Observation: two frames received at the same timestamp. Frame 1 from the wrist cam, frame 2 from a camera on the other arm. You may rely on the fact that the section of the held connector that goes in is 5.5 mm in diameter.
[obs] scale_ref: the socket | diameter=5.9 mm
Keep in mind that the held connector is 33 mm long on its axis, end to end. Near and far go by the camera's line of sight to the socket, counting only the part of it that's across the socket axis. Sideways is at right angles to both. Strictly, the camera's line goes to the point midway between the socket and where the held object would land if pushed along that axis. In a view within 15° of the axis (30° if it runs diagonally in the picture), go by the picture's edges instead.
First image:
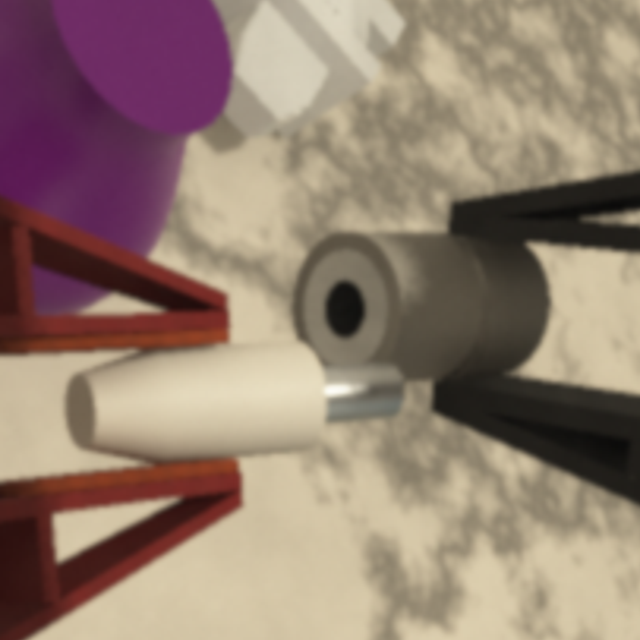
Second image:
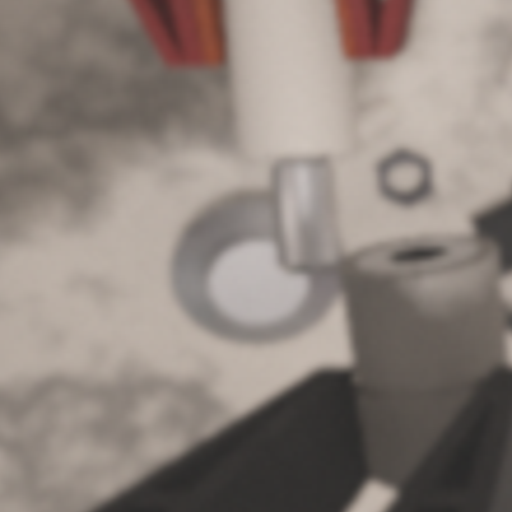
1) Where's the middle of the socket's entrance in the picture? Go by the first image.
(345, 309)
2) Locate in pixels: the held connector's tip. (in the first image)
(394, 390)
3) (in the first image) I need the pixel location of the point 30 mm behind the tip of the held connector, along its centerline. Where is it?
(114, 409)
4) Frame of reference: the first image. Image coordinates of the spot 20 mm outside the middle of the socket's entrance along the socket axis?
(192, 314)
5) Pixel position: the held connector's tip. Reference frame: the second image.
(310, 272)
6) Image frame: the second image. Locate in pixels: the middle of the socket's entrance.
(418, 254)
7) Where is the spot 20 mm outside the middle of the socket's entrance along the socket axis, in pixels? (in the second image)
(392, 60)
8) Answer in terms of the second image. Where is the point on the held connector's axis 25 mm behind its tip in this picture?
(288, 7)
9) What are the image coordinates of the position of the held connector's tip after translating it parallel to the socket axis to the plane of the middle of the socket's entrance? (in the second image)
(312, 282)
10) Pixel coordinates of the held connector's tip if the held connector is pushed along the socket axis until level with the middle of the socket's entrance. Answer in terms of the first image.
(401, 389)
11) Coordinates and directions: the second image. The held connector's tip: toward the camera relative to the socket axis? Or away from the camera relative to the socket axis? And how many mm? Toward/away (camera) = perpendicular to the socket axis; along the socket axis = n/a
toward, 5 mm
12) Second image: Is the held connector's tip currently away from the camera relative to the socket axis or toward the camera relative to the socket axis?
toward
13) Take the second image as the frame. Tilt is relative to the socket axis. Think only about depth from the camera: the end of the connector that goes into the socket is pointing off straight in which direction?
Toward the camera
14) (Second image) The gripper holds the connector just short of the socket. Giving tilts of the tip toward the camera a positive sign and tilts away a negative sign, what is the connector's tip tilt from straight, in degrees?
+12°
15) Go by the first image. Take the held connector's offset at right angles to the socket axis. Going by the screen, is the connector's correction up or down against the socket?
The correction is up on the screen.
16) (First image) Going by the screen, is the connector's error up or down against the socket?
The error is down on the screen.
